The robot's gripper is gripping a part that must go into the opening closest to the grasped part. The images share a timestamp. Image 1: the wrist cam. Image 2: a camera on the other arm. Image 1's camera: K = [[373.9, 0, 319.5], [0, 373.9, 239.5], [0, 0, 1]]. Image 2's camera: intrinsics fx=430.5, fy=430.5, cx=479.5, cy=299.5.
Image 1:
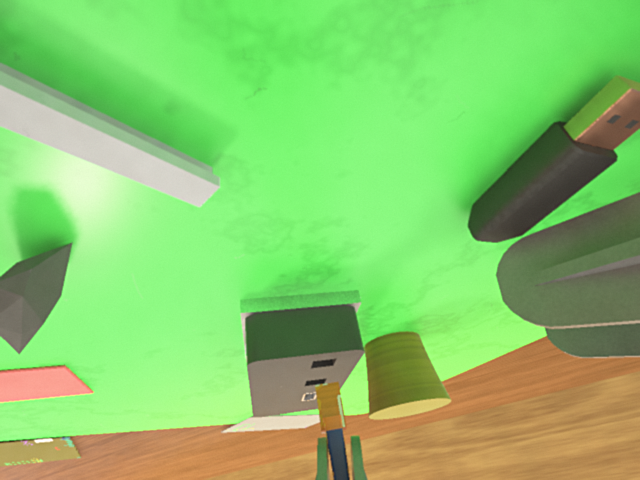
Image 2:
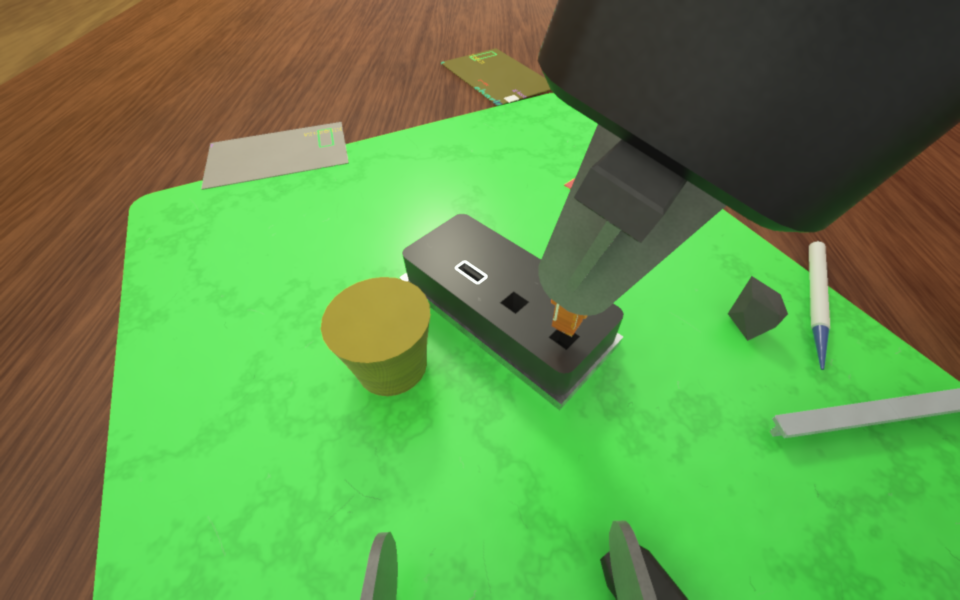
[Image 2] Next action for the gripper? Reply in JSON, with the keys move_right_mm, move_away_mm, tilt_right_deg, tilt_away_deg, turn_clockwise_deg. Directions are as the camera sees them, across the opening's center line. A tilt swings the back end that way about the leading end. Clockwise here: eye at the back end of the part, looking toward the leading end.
{"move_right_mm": 0.0, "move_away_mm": 0.0, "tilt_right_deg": 0, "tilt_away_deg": 0, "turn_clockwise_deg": 9}
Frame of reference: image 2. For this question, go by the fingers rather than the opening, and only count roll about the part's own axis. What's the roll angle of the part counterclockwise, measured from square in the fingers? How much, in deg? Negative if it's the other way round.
-1
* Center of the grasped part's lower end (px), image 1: (327, 386)
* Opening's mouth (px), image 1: (323, 363)
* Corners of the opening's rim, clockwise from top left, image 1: (313, 361), (337, 358), (333, 365), (310, 368)
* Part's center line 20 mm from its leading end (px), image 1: (337, 455)
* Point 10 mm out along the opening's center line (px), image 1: (328, 394)
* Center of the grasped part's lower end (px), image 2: (566, 324)
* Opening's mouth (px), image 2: (564, 336)
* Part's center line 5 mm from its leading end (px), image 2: (568, 315)
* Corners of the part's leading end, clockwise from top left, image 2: (562, 312), (582, 322), (571, 337), (551, 326)
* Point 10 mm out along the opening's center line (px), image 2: (567, 319)
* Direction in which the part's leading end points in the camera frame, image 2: [0.02, 0.65, 0.76]
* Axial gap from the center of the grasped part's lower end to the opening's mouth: 7 mm
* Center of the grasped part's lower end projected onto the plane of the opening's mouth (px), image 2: (564, 336)
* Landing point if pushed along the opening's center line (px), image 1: (323, 363)
